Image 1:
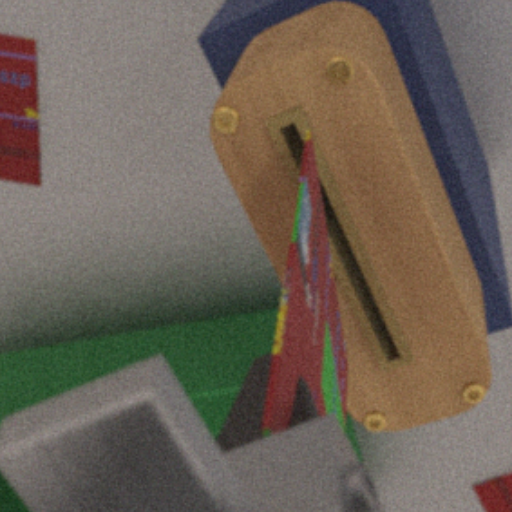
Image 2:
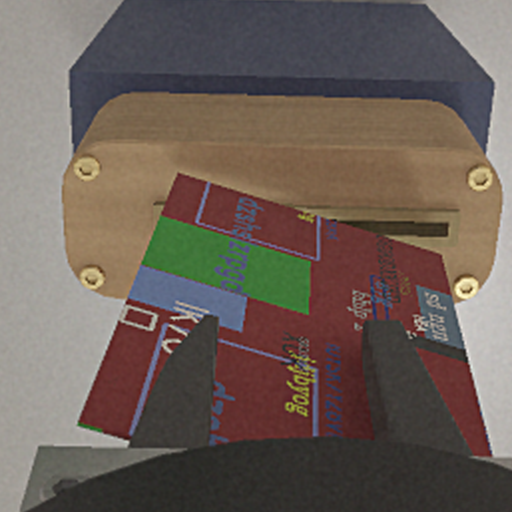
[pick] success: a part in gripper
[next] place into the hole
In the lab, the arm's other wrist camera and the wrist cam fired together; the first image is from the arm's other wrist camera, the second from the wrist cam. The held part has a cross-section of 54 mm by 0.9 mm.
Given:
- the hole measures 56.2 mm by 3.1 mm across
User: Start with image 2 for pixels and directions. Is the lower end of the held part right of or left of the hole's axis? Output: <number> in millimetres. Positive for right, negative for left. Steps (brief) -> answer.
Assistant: Leading end at [310, 215], hole at [306, 226]
Gap along the axis ≈ 1.7 mm
Pushed straight in, it lands at [309, 212]
Its miss has a component of 5.0 px right
Scale that way ≈ 5.08 px/mm
Offset = 5.0 / 5.08 = 1.0 mm
=> 1.0
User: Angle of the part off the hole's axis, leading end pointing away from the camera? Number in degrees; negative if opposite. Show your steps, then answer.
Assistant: If it were straight, the part would be seen about 21° from end-on
It's seen about 22° from end-on
Its back end leans 22 - 21 = 1° farther from the camera, so its leading end points closer to the camera
=> -1
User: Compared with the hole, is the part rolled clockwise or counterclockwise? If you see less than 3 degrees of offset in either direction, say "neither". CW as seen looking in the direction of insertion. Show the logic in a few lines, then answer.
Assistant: Across its leading end, its midline runs from [184, 176] to [433, 253]
Matched to the hole, that would run from [179, 209] to [442, 221]
So it's rolled about 16° clockwise
=> clockwise
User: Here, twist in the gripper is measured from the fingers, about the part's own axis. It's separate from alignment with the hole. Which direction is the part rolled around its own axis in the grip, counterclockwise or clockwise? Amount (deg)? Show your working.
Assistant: Across its leading end, its midline runs from [184, 176] to [433, 253]
Square in the fingers, that would run from [179, 209] to [442, 221]
So it's rolled about 16° clockwise
=> 16 degrees clockwise
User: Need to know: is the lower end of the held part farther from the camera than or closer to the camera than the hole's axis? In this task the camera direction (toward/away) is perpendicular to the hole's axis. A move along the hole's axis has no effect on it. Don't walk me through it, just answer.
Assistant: closer
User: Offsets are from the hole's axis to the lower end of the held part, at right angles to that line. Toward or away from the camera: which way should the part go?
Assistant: Away from the camera
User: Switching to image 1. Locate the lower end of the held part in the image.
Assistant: [329, 257]
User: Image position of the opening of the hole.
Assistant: [344, 251]
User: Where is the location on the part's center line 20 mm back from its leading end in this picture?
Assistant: [324, 311]
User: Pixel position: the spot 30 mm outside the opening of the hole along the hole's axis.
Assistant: [333, 327]
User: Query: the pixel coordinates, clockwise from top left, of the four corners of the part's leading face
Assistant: [308, 137], [312, 137], [347, 359], [343, 360]
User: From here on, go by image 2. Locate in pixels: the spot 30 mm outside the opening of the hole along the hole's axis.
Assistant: [313, 291]
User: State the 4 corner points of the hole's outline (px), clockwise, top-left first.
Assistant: [164, 215], [449, 222], [447, 237], [164, 230]
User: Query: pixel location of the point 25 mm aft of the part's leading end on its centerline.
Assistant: [308, 269]
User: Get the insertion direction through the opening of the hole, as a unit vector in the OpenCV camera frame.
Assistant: [0.01, -0.43, 0.90]
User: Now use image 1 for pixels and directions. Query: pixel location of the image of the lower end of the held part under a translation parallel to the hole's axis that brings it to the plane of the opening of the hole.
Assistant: [329, 253]
